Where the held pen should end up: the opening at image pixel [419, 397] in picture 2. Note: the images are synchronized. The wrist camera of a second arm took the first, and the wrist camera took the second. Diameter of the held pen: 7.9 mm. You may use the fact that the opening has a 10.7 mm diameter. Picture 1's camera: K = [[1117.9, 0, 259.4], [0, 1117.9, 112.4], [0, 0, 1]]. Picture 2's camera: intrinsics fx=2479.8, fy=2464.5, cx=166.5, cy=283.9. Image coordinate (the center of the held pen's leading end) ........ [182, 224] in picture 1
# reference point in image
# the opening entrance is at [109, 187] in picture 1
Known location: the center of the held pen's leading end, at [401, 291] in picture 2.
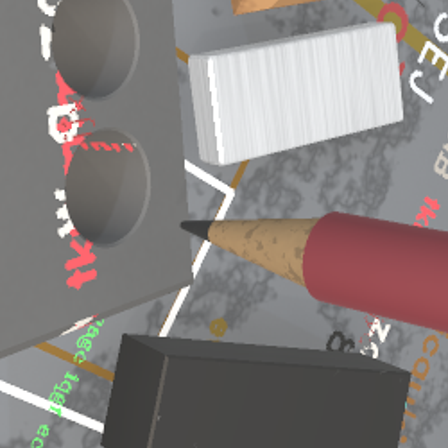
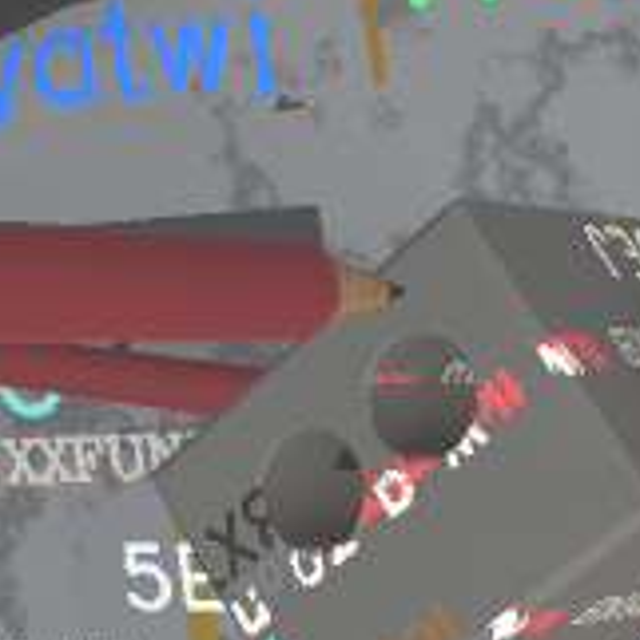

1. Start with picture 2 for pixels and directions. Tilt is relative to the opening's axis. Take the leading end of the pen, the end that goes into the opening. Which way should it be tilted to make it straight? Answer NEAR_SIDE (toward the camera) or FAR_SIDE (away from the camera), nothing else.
NEAR_SIDE
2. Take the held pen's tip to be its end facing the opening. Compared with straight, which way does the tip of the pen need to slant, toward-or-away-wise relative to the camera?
Toward the camera
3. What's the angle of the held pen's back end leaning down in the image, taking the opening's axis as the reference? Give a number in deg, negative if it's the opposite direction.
1.1
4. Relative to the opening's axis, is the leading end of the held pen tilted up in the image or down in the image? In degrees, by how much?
up, 1.1 degrees
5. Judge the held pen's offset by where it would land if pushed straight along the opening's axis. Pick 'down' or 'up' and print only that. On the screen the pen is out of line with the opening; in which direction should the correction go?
down
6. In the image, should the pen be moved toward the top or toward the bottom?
Bottom
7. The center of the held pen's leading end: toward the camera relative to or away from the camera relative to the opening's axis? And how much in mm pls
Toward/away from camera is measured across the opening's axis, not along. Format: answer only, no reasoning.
away, 1 mm
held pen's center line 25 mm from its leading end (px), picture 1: [396, 270]
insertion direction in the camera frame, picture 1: [-0.80, -0.01, 0.60]
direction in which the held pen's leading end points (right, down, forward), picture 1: [-0.75, -0.09, 0.65]
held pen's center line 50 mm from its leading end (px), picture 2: [58, 283]
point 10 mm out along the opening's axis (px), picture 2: [353, 397]
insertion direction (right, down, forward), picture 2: [0.61, 0.03, 0.79]
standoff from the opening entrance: 2 mm
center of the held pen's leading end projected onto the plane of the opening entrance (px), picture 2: [415, 292]
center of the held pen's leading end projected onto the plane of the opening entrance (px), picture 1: [166, 223]
